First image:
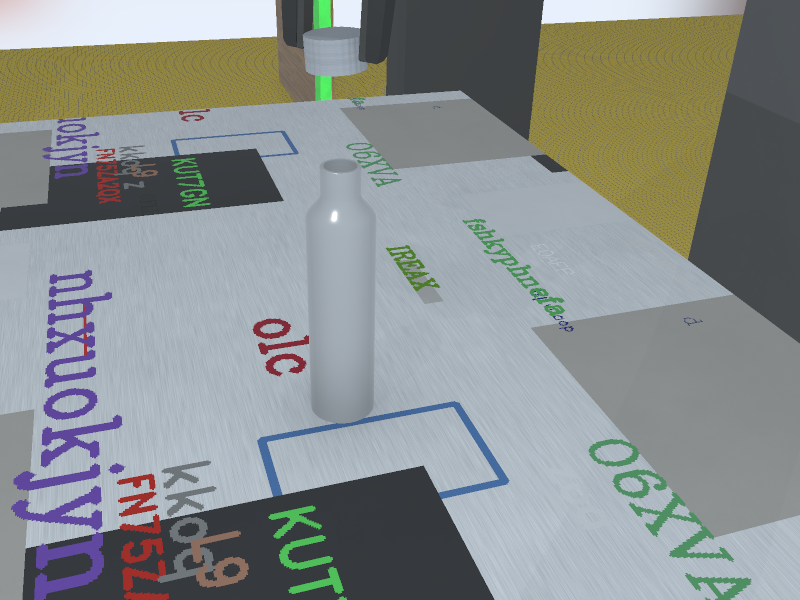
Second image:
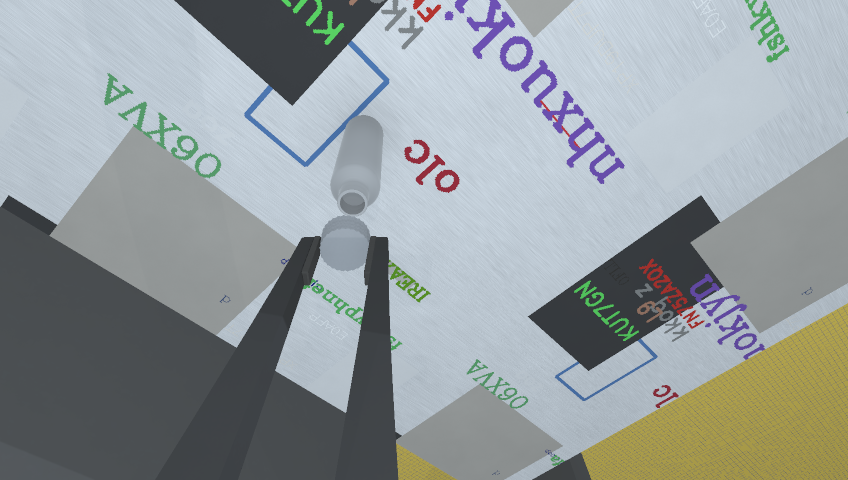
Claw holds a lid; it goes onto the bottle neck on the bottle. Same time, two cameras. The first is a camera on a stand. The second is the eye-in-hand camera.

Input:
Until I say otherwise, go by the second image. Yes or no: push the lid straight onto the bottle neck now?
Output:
No. Tilt the lid's tail end 3.0° to the left, pivoting on its leading end. Move the lid 2 mm further from the camera. Then guide it straight on.
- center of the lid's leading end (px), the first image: x=336, y=68
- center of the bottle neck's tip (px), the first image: x=340, y=165
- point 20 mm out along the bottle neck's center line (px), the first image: x=339, y=109
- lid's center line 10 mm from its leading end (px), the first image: x=334, y=36
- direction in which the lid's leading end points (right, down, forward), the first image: [0.03, 0.87, 0.50]
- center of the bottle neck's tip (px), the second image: x=352, y=203
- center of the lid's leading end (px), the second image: x=346, y=236
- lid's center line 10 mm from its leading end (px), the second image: x=345, y=248
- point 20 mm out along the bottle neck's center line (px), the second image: x=349, y=224
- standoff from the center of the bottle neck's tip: 34 mm
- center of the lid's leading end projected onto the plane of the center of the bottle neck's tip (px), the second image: x=352, y=200
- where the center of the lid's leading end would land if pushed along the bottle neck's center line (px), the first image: x=337, y=167
